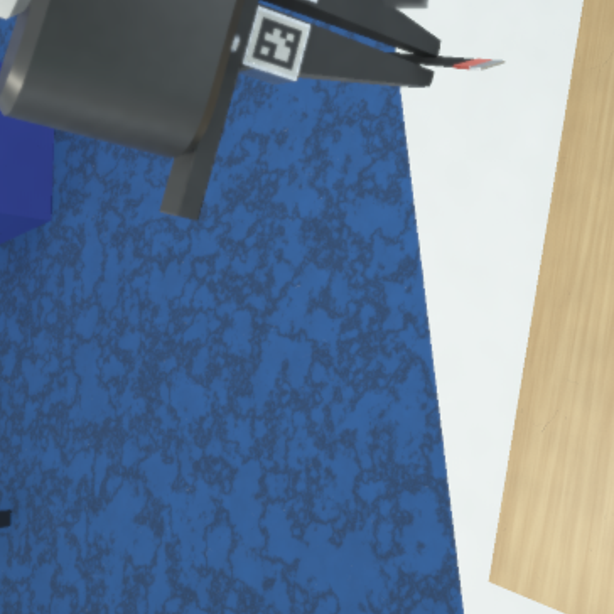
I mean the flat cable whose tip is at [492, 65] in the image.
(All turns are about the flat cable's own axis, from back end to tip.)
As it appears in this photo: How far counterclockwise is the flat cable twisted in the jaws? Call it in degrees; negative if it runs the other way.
27

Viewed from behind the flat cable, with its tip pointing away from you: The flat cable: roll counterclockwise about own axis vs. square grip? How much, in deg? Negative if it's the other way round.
-27

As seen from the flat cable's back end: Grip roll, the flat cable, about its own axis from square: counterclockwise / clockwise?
clockwise

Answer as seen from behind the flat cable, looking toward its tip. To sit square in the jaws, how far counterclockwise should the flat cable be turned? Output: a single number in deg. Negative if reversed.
27

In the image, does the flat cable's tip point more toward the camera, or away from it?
toward
